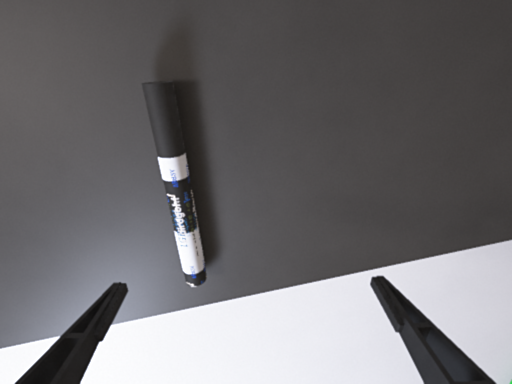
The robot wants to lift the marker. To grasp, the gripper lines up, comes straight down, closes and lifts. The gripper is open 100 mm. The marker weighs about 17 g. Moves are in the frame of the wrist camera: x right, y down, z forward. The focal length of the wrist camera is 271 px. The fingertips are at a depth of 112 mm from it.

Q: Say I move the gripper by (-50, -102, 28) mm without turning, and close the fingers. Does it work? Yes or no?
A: No

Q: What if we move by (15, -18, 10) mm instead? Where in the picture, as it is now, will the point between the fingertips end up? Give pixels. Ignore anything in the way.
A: (284, 234)
